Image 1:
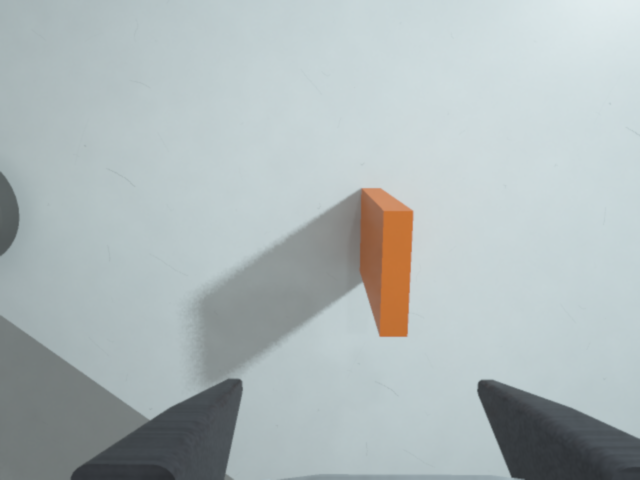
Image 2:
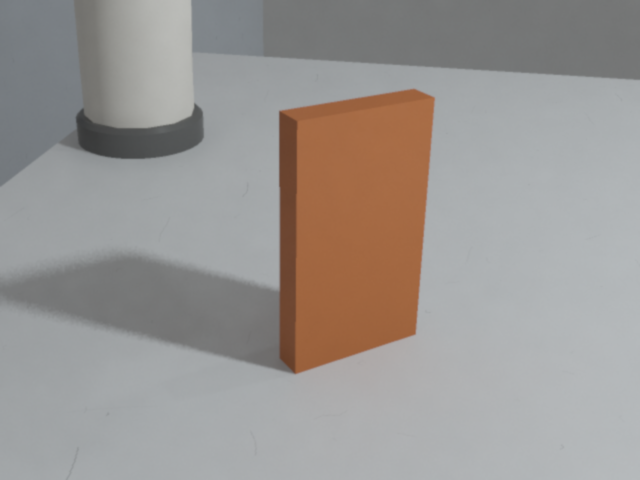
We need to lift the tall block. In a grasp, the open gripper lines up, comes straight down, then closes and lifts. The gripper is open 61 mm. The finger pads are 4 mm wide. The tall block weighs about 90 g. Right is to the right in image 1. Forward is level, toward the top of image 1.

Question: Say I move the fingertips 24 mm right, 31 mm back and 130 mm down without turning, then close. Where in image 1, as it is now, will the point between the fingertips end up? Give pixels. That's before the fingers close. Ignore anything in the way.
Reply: (380, 308)

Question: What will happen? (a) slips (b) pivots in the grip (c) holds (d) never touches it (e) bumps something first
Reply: c

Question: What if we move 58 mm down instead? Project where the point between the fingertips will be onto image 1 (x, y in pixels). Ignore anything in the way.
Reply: (346, 303)

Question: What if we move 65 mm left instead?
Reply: (108, 385)

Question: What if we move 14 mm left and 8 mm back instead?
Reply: (306, 414)

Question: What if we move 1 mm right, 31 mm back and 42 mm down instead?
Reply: (350, 397)
